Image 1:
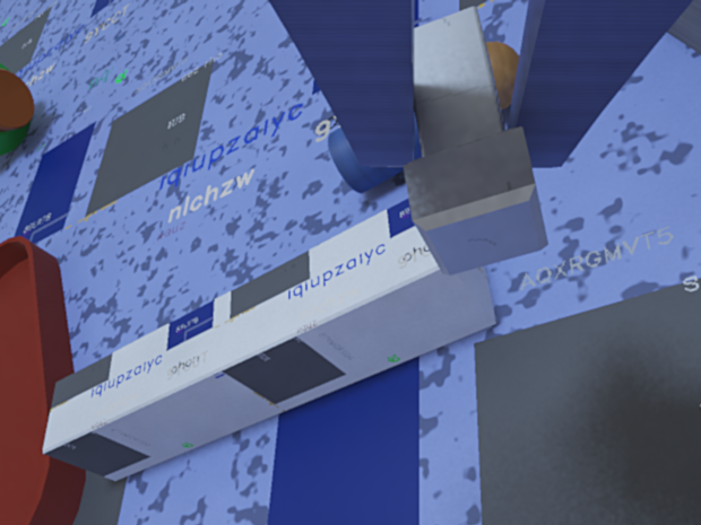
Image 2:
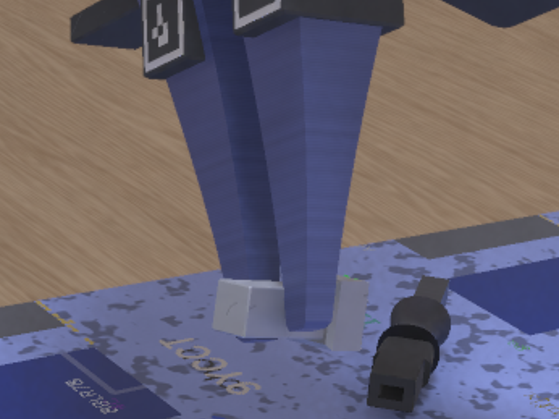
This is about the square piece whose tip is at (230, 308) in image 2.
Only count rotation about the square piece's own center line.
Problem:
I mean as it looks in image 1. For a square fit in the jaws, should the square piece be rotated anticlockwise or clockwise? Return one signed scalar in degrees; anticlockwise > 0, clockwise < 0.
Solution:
-16
